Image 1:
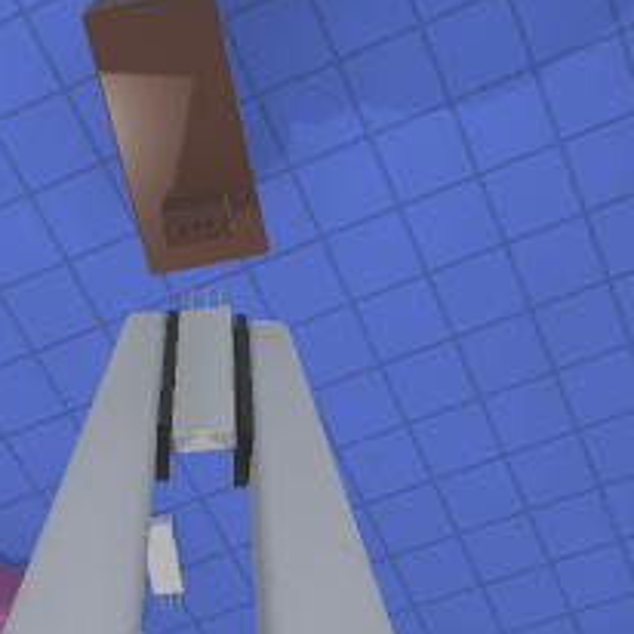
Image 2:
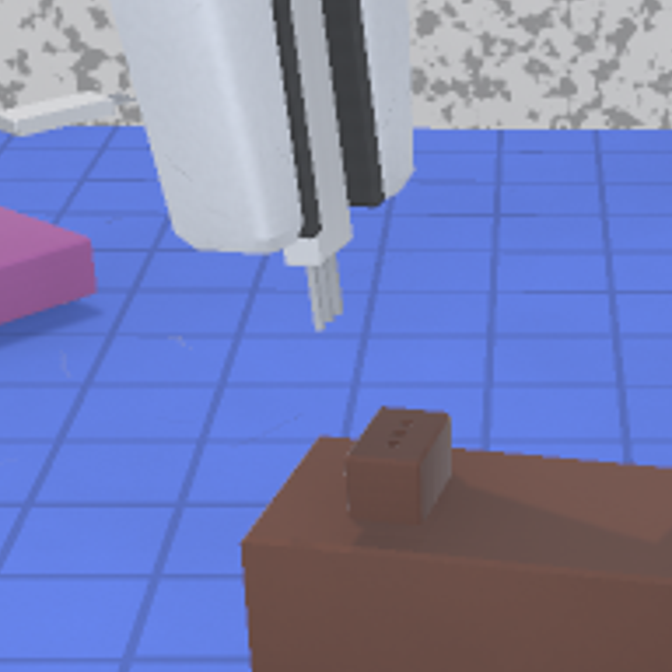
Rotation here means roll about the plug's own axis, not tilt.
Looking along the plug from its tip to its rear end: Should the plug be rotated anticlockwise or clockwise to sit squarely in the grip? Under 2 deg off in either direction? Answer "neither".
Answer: Anticlockwise
